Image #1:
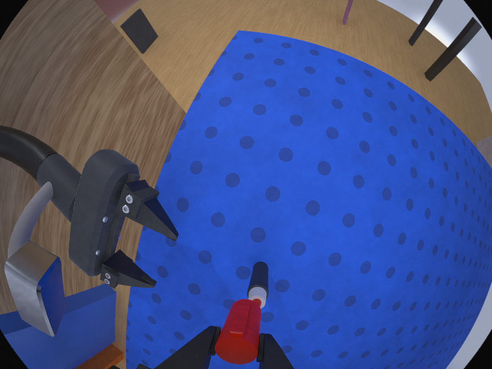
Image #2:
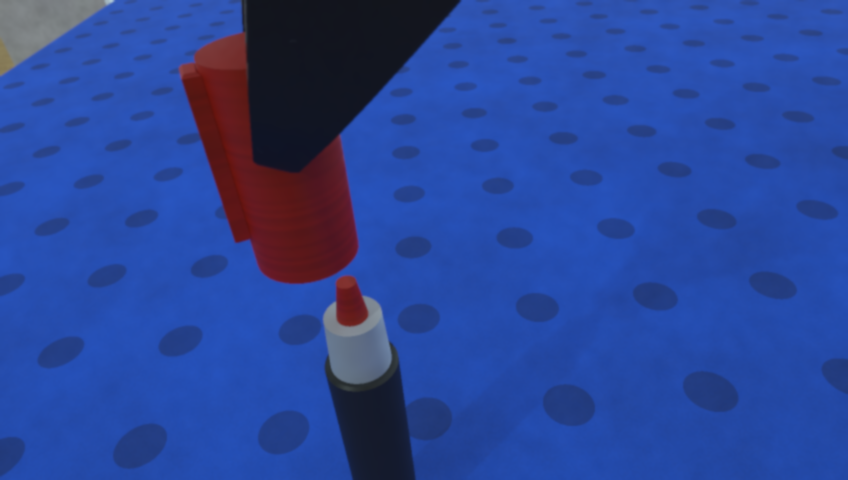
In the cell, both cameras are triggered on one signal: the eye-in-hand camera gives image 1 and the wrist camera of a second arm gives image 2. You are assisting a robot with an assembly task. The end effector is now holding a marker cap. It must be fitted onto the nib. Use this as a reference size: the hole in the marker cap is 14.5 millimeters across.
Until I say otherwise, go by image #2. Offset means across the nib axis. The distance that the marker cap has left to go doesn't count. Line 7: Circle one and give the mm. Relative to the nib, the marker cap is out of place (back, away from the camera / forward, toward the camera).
Forward, toward the camera, 6 mm

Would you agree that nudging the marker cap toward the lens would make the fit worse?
Yes

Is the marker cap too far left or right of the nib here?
left

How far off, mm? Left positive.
5 mm
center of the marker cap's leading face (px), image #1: [245, 311]
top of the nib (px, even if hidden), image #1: [255, 308]
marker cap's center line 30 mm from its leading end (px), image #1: [237, 343]
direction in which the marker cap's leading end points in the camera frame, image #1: [0.11, 0.14, 0.98]
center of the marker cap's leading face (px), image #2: [308, 252]
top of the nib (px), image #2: [345, 281]
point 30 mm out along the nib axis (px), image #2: [318, 144]
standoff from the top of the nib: 1.3 cm
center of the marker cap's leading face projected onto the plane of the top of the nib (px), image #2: [321, 307]
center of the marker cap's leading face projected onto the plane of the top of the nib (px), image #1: [248, 300]

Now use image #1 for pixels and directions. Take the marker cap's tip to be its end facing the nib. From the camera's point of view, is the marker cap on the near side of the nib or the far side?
The near side.

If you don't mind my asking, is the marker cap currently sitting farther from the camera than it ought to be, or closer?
closer
